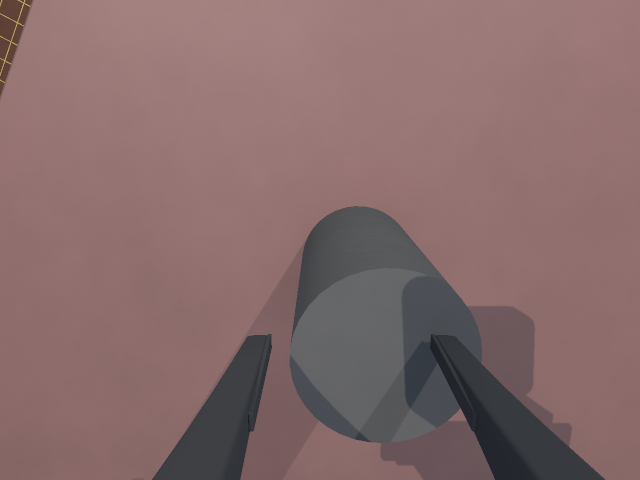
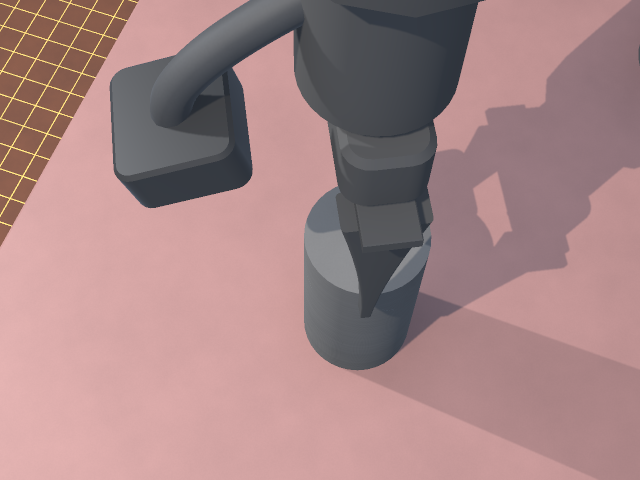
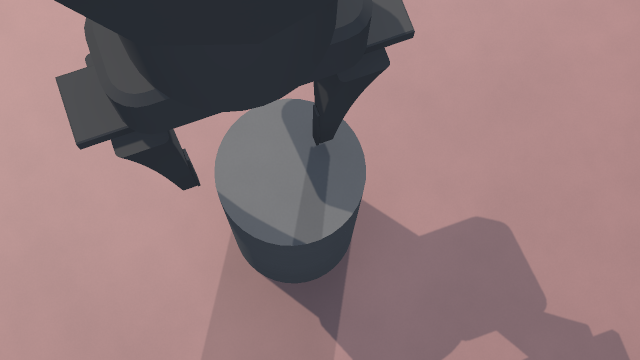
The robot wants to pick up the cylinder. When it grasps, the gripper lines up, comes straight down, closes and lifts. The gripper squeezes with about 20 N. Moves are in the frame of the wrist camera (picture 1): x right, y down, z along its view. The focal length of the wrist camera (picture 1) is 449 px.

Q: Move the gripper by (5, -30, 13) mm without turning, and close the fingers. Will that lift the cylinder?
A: No.

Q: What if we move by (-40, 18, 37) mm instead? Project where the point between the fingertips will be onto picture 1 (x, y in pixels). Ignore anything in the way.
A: (244, 365)

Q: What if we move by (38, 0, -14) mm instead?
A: (490, 352)

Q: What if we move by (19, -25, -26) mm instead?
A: (431, 264)

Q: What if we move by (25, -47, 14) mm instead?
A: (421, 197)

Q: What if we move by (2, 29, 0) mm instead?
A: (358, 433)

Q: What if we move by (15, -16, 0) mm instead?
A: (400, 288)

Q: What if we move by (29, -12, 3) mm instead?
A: (440, 302)
